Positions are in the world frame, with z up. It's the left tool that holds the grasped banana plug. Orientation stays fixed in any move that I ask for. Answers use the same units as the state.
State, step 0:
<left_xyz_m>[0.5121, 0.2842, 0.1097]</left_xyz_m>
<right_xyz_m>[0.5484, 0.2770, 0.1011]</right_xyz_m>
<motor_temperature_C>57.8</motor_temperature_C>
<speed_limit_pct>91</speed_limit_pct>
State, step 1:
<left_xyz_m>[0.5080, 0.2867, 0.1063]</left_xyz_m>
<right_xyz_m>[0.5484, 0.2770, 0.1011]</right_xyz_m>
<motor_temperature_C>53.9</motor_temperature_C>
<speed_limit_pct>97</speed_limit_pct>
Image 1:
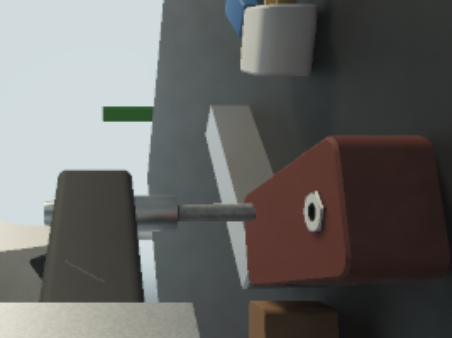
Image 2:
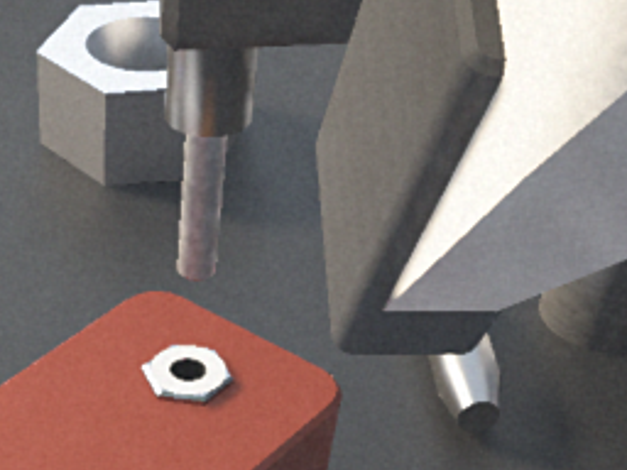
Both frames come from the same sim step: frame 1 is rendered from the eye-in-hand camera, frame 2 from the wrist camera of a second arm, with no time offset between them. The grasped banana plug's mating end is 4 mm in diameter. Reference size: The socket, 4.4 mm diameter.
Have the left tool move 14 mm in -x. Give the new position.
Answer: [0.4940, 0.2867, 0.1063]
